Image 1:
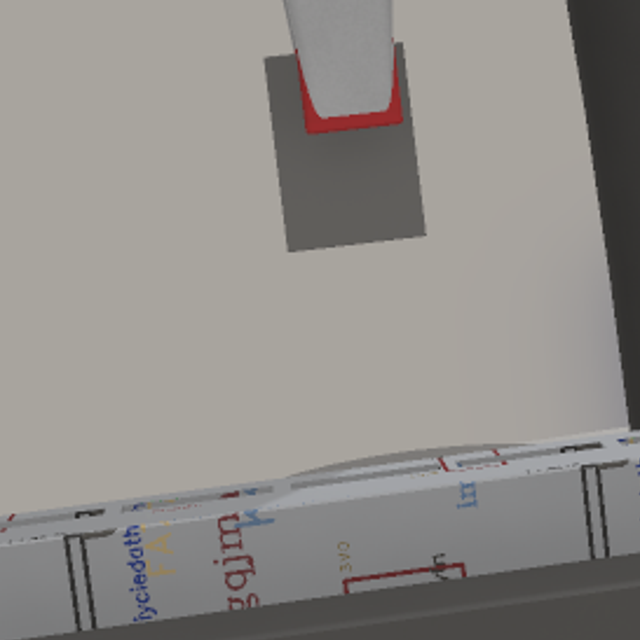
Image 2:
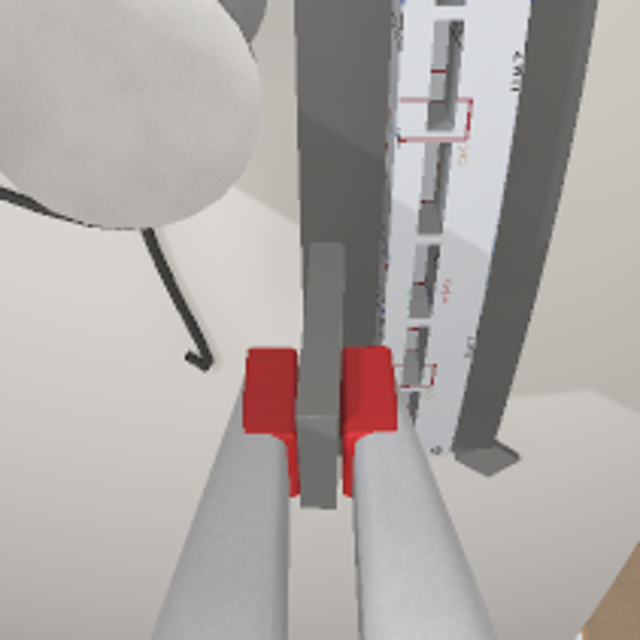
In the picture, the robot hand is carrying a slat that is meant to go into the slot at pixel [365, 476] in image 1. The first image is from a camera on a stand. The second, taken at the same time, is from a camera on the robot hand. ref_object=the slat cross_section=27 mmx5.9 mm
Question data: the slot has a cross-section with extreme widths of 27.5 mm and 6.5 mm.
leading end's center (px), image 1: x=356, y=244
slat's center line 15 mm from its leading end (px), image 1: x=347, y=168
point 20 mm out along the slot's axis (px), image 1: x=352, y=369
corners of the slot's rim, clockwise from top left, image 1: x=290, y=483, x=437, y=463, x=441, y=469, x=291, y=489
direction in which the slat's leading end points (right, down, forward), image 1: [0.12, 0.99, 0.05]
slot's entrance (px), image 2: x=434, y=191
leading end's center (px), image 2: x=327, y=297
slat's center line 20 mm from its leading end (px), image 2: x=322, y=378
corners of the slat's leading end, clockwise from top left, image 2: x=310, y=241, x=344, y=242, x=342, y=344, x=312, y=343
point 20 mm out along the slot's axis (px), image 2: x=446, y=243
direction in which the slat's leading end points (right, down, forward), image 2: [0.03, -0.53, 0.85]
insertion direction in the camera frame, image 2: [-0.02, -0.53, 0.85]
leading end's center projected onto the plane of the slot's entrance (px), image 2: x=324, y=175
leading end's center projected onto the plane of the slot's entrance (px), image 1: x=381, y=450
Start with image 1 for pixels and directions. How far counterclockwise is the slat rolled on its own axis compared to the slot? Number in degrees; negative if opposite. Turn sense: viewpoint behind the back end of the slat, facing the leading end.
0
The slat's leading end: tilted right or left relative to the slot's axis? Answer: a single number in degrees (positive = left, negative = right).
0
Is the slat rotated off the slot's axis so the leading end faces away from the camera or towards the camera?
towards
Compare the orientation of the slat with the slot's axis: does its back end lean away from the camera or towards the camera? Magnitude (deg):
3° away
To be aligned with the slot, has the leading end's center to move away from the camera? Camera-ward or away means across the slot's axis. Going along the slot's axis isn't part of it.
no
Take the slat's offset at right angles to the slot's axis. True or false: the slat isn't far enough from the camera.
False
